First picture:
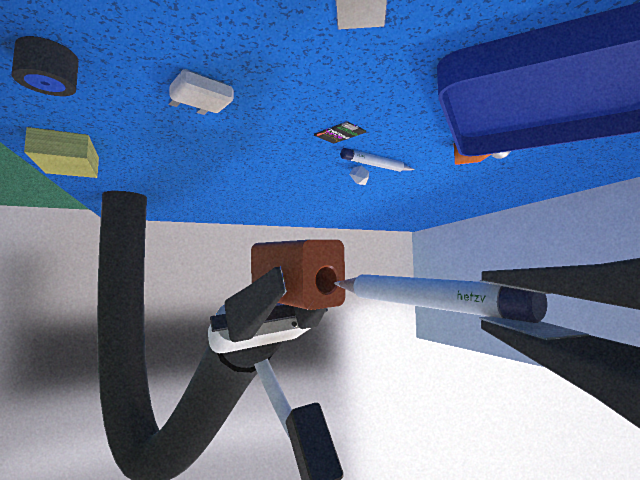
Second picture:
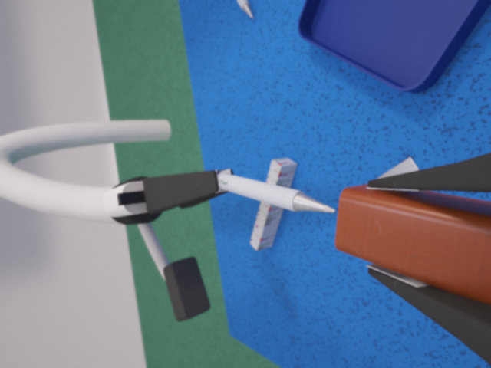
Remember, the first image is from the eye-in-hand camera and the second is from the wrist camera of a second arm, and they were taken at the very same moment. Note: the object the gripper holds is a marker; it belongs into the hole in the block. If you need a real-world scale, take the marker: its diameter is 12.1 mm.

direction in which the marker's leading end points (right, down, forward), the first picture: [-0.57, 0.05, 0.82]
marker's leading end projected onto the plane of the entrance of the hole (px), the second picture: (354, 216)

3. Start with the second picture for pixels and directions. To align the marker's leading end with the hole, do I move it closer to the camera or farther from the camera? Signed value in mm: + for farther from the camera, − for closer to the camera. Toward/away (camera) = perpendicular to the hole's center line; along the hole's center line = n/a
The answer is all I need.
+0.6
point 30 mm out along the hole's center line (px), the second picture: (306, 199)
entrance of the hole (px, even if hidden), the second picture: (355, 212)
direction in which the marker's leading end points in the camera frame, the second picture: [0.66, 0.15, -0.74]
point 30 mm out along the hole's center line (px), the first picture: (360, 283)
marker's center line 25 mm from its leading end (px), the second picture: (297, 201)
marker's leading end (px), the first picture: (335, 283)
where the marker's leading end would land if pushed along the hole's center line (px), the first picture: (324, 282)
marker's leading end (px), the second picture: (335, 211)

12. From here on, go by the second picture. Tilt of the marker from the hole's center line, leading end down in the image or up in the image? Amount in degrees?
0 degrees
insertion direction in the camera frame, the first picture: [-0.57, 0.05, 0.82]
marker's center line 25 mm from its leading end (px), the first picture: (364, 286)

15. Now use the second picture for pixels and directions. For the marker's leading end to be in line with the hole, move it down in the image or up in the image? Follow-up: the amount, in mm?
2.1 mm up
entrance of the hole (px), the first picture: (327, 279)
